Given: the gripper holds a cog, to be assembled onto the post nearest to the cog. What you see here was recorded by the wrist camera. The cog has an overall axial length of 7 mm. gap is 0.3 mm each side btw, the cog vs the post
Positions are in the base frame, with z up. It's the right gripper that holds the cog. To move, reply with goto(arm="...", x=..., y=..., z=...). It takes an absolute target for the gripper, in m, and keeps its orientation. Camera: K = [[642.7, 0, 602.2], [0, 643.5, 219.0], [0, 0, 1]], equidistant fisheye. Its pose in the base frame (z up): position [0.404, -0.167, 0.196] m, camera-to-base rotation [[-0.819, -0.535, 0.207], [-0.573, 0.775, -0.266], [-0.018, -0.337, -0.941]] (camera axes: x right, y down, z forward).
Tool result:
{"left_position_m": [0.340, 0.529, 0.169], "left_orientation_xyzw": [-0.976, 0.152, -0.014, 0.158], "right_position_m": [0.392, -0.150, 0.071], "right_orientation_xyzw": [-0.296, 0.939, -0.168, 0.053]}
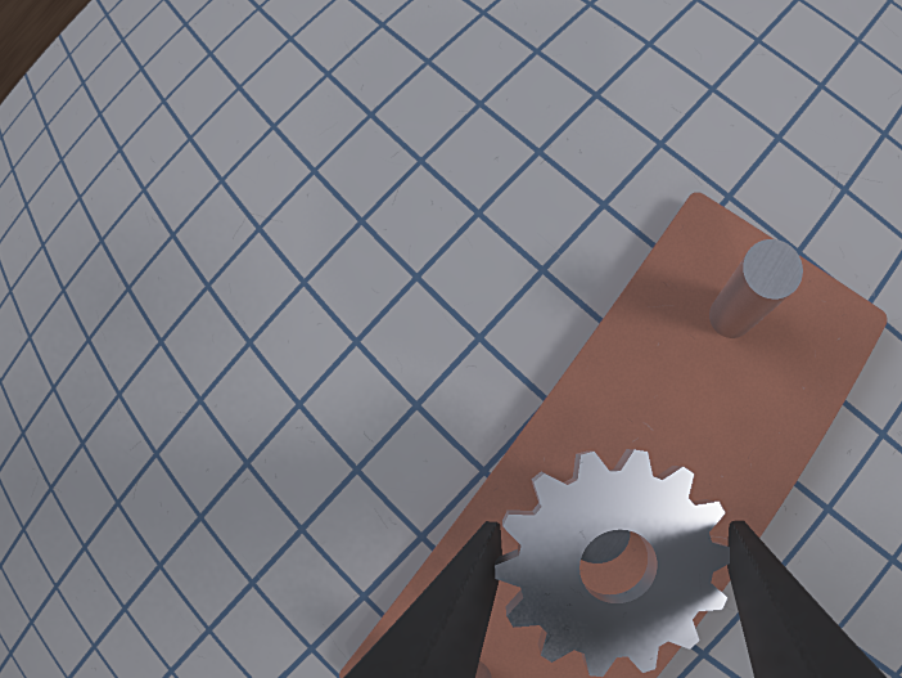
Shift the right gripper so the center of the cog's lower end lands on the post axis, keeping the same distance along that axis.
goto(arm="right", x=0.397, y=-0.152, z=0.071)

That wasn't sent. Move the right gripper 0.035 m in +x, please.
goto(arm="right", x=0.427, y=-0.150, z=0.071)
